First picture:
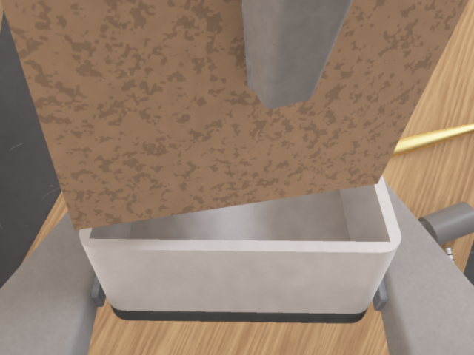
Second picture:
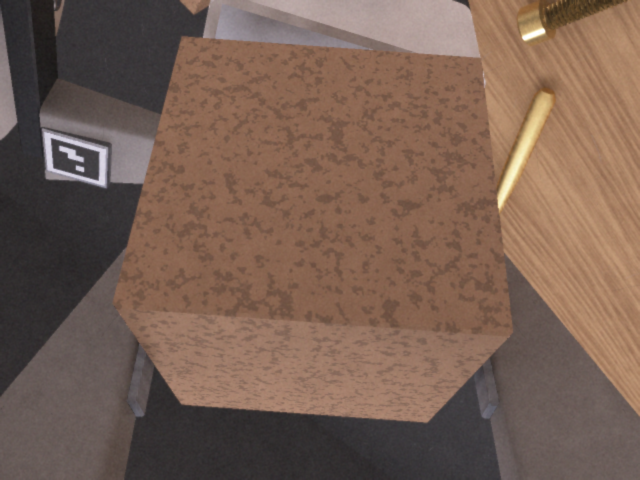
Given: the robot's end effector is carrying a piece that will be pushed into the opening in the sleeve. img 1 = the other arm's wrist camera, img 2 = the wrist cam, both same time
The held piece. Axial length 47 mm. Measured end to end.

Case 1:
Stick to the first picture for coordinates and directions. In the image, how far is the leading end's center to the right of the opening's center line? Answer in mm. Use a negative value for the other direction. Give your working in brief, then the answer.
Leading end at (205, 110), opening at (239, 140)
Gap along the axis ≈ 7.3 mm
Pushed straight in, it lands at (207, 140)
Its miss has a component of 32.4 px left
Scale that way ≈ 4.98 px/mm
Offset = 32.4 / 4.98 = 6.5 mm
So: -6.5
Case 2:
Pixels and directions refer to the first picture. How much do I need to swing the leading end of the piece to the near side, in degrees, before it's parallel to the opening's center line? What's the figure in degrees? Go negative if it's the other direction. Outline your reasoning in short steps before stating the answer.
If it were straight, the piece would be seen about 53° from end-on
It's seen about 52° from end-on
Its rear end leans 53 - 52 = 1° to the near side, so its leading end points to the far side
So: 1
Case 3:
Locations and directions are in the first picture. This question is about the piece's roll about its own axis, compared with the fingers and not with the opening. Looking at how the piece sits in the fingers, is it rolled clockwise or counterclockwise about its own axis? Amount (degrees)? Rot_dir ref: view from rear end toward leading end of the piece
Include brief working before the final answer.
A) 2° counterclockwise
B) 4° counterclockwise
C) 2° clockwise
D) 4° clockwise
Across its leading end, its midline runs from (73, 123) to (320, 99)
Square in the fingers, that would run from (73, 126) to (319, 97)
So it's rolled about 2° clockwise
So: C
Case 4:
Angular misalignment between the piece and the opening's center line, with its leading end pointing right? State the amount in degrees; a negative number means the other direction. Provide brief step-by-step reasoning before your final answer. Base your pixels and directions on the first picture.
Leading end at (205, 110)
10 mm back along its center line: (207, 64)
If it were straight, that would be at (202, 63)
The difference has a component of 5.2 px right
At about 5.86 px/mm, that's 5.2 / 5.86 = 0.9 mm
Its rear end leans asin(0.9 / 10) = 5° that way, so its leading end points left
So: -5
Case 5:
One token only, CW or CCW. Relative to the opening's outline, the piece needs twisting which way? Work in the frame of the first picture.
CW
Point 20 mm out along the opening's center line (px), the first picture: (240, 49)
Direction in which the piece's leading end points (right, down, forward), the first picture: [-0.08, 0.68, 0.73]
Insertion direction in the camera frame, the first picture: [0.01, 0.69, 0.73]
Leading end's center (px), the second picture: (324, 142)
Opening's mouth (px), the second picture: (314, 137)
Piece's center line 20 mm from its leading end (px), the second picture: (317, 230)
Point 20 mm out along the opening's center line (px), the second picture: (311, 212)
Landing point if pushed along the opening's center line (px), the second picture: (324, 115)
